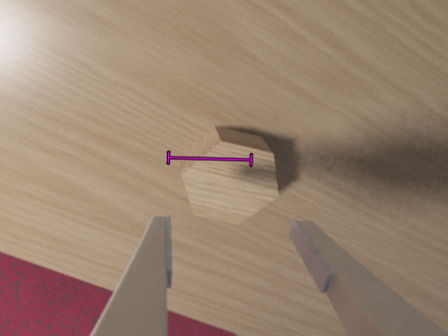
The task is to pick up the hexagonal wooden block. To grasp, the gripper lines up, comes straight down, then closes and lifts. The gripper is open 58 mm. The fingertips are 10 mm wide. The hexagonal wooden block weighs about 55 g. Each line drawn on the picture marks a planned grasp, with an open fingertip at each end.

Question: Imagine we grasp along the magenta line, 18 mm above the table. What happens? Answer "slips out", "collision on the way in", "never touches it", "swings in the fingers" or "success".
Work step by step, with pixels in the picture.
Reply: Open fingertips: [168, 157] and [251, 159]
Way in: a finger hits the hexagonal wooden block at [254, 172].
Answer: collision on the way in
